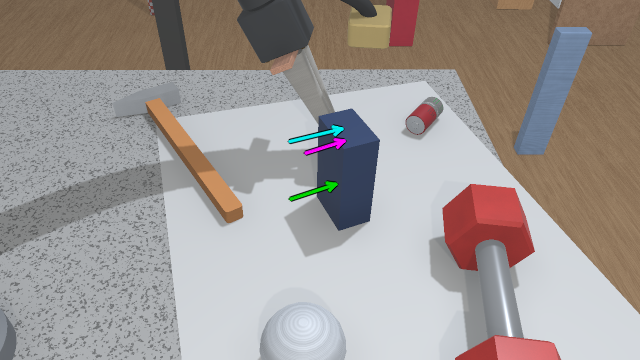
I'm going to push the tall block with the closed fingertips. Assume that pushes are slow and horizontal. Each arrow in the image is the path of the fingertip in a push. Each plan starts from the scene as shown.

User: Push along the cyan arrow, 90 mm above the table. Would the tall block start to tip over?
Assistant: Yes

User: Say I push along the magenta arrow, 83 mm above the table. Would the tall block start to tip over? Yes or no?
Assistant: Yes

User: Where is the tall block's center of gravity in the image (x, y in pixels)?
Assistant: [345, 170]
